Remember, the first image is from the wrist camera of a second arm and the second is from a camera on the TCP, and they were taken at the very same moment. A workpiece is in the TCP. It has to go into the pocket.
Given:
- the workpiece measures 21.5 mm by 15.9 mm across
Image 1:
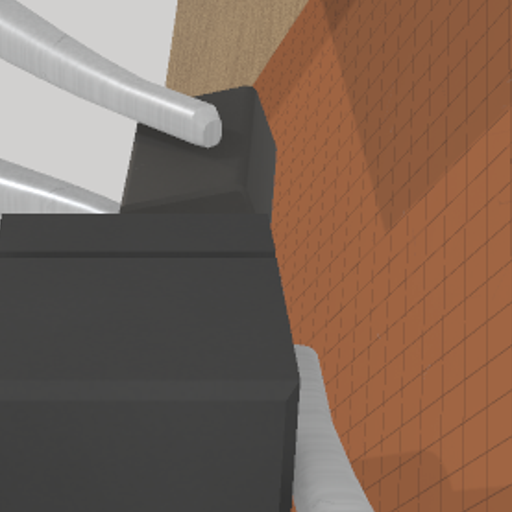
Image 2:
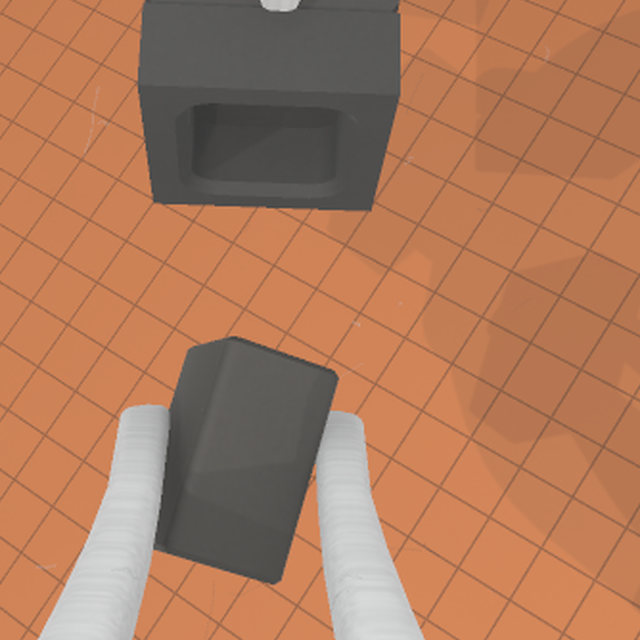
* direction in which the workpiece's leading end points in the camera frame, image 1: [-0.12, 0.68, -0.72]
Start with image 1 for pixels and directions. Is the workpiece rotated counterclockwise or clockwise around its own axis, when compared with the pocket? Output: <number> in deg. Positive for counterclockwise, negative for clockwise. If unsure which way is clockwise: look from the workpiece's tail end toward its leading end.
-19
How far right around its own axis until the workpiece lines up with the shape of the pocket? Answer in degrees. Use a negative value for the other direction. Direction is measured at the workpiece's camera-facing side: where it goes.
19
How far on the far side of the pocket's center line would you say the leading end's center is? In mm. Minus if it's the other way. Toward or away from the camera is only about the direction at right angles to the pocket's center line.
1.0
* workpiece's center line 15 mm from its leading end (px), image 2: (229, 466)
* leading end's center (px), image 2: (262, 358)
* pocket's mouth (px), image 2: (265, 154)
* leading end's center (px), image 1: (194, 234)
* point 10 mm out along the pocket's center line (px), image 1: (134, 277)
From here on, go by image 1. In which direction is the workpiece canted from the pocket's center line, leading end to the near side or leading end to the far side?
far side
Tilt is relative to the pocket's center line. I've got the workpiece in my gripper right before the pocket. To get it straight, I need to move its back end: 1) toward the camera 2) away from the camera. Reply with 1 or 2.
2
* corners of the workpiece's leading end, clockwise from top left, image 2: (192, 346), (234, 335), (337, 371), (286, 378)
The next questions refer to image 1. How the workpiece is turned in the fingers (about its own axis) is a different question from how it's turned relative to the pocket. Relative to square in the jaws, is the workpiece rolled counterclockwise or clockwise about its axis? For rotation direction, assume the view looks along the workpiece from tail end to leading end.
clockwise
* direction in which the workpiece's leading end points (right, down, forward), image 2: [0.28, -0.94, 0.21]
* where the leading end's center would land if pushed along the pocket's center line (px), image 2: (267, 183)
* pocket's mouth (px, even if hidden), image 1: (134, 310)
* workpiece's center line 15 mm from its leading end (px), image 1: (202, 175)
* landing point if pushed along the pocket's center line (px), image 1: (200, 314)
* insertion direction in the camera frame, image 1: [0.00, 0.48, -0.88]
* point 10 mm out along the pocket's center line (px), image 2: (263, 224)
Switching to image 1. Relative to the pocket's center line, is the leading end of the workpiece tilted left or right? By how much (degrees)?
8° left
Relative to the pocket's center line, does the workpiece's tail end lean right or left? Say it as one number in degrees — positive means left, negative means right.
-8
